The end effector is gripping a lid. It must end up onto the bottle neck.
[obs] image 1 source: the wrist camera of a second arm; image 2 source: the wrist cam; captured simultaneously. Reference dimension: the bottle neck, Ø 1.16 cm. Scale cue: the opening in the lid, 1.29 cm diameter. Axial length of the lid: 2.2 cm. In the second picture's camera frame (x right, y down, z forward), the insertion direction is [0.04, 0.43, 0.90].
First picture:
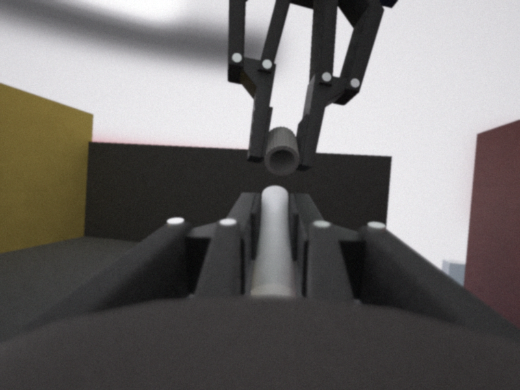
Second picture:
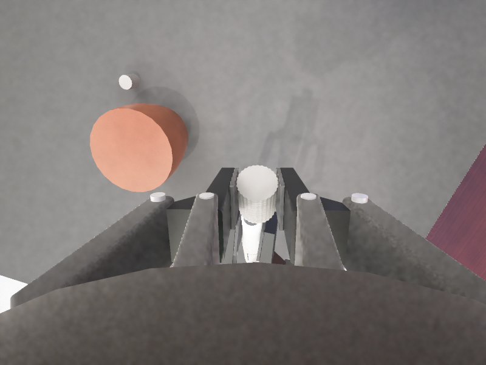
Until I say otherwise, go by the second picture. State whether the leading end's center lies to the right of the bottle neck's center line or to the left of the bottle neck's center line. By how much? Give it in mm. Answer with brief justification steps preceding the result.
Leading end at (257, 206), bottle neck at (251, 217)
Gap along the axis ≈ 22.9 mm
Pushed straight on, it lands at (256, 221)
Its miss has a component of 5.0 px to the right
Scale that way ≈ 1.84 px/mm
Offset = 5.0 / 1.84 = 2.7 mm
Final answer: right, 2.7 mm
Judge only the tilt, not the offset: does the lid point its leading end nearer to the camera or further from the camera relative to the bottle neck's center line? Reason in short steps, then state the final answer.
If it were straight, the lid would be seen about 20° from end-on
It's seen about 27° from end-on
Its rear end leans 27 - 20 = 7° further from the camera, so its leading end points nearer to the camera
Final answer: nearer
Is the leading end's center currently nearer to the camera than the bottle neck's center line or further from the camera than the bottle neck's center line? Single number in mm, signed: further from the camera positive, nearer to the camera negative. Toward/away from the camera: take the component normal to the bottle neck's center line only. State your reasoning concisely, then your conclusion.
The second picture: leading end at (257, 206), bottle neck at (251, 217)
The first picture: leading end at (282, 161), bottle neck at (275, 195)
Let g be the gap along the axis, d the offset away from the second picture's camera, and s the offset to the right in the second picture
s ≈ 2.7 mm
In the second picture it looks 4.9 mm out along the axis: 0.32 g + 0.95 d - 0.02 s = 4.9
In the first picture it looks 16.9 mm out along the axis: 0.68 g - 0.71 d - 0.17 s = 16.9
Solving: g = 22.9 mm, d = -2.5 mm
Final answer: -2.5
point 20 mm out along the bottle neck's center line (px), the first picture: (275, 167)
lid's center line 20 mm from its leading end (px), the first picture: (280, 142)
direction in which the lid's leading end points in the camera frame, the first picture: [-0.02, 0.59, -0.80]
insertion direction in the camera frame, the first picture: [-0.05, 0.68, -0.73]
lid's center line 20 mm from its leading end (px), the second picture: (257, 184)
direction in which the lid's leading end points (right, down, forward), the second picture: [0.04, 0.53, 0.85]
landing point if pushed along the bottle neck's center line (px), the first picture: (282, 192)
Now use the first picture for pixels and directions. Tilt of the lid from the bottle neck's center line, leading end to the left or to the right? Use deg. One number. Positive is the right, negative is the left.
2
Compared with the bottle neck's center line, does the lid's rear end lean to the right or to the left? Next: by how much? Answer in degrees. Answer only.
left, 2°
